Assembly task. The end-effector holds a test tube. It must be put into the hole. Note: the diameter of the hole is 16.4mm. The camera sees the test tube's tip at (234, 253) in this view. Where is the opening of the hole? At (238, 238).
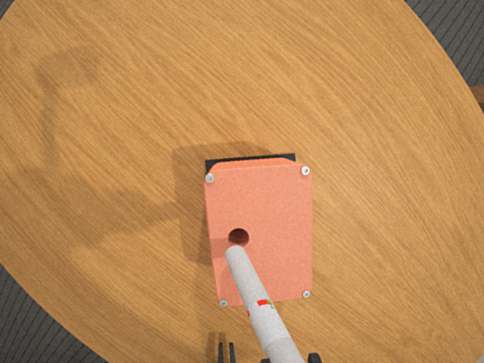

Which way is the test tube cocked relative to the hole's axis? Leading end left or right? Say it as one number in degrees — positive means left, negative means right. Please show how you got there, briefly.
Leading end at (234, 253)
50 mm back along its center line: (255, 299)
If it were straight, that would be at (236, 288)
The difference has a component of 19.3 px right
At about 1.72 px/mm, that's 19.3 / 1.72 = 11.2 mm
Its rear end leans asin(11.2 / 50) = 13° that way, so its leading end points left
Final answer: 13
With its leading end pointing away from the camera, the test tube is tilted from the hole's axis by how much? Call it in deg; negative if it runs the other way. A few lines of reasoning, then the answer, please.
If it were straight, the test tube would be seen about 24° from end-on
It's seen about 38° from end-on
Its rear end leans 38 - 24 = 14° away from the camera, so its leading end points toward the camera
Final answer: -14
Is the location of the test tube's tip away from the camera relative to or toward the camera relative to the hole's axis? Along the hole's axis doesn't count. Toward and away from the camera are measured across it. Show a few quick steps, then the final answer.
Leading end at (234, 253), hole at (238, 238)
Gap along the axis ≈ 9.0 mm
Pushed straight in, it lands at (234, 248)
Its miss has a component of 10.3 px away from the camera
Scale that way ≈ 1.2 px/mm
Offset = 10.3 / 1.2 = 8.6 mm
Final answer: away
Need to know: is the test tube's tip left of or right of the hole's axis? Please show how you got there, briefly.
Leading end at (234, 253), hole at (238, 238)
Gap along the axis ≈ 9.0 mm
Pushed straight in, it lands at (234, 248)
Its miss has a component of 5.0 px left
Scale that way ≈ 1.31 px/mm
Offset = 5.0 / 1.31 = 3.8 mm
Final answer: left
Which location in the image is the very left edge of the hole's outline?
(227, 238)
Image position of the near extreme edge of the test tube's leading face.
(234, 245)
